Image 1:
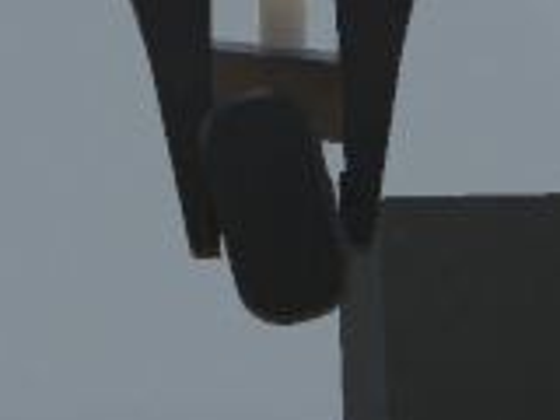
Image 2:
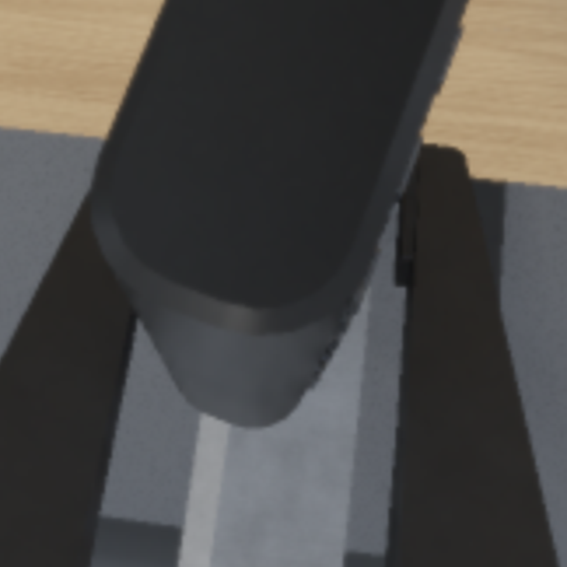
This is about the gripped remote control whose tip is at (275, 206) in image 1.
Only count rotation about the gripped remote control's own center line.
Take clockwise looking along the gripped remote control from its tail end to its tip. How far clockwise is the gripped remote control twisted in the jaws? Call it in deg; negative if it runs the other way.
13

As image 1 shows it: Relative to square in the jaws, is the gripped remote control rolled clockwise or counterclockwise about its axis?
Counterclockwise

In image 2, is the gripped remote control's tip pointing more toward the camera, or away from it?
Away
